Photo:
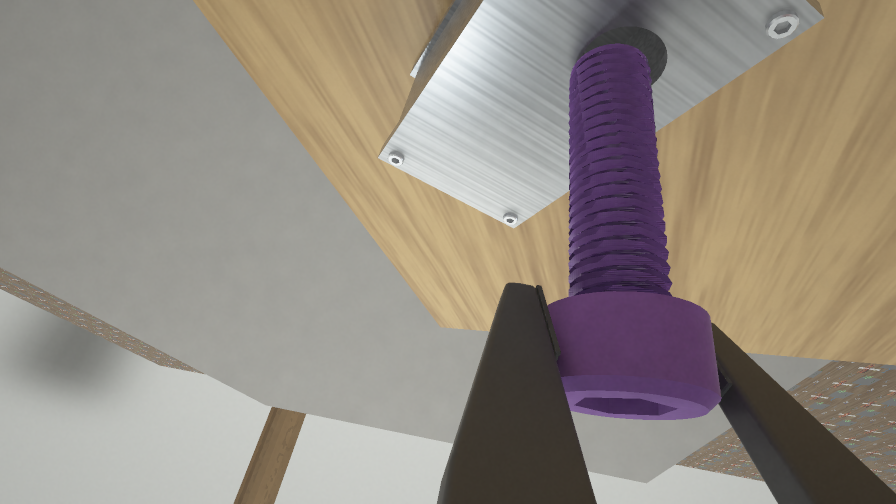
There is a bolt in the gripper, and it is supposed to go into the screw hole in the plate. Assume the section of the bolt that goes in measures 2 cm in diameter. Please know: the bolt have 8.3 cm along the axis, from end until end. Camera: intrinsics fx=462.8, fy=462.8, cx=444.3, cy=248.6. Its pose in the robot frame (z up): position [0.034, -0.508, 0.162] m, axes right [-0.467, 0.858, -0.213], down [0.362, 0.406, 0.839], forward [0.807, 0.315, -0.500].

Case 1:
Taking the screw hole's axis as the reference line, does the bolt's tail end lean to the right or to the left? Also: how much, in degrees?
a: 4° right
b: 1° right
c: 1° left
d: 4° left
a

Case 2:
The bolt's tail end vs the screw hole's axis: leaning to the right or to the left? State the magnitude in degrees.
Right, 4°

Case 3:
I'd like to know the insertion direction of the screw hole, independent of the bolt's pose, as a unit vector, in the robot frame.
[0.00, 0.00, -1.00]

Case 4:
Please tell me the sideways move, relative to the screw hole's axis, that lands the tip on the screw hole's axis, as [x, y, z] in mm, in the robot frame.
[-3.4, 1.3, 0.0]

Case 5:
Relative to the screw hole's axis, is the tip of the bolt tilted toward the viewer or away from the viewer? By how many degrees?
Toward, 5°

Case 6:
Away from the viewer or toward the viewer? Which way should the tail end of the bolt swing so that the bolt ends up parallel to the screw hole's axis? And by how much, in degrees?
Toward, 5°

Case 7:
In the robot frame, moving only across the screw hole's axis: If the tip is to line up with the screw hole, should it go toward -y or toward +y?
+y

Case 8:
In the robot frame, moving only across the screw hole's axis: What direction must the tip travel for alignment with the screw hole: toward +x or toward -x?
-x

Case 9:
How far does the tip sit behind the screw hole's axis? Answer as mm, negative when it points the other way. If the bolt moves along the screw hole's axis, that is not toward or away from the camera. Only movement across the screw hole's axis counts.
1.5

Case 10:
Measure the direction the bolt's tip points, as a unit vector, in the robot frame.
[-0.02, -0.11, -0.99]

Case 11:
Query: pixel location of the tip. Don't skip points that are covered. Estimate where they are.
(608, 73)

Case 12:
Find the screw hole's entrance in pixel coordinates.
(622, 64)

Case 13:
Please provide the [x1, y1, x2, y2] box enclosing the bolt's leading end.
[572, 44, 646, 99]

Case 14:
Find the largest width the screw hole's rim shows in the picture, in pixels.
89 px

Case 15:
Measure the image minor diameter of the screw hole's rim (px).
68 px

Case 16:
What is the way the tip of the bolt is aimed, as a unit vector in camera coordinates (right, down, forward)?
[0.13, -0.89, 0.44]

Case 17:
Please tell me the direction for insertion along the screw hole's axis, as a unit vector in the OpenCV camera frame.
[0.21, -0.84, 0.50]

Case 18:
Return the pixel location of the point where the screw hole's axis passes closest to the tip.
(622, 67)

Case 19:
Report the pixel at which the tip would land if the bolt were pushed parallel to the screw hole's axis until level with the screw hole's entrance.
(608, 70)

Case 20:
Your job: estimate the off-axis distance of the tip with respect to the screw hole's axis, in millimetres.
3.6 mm
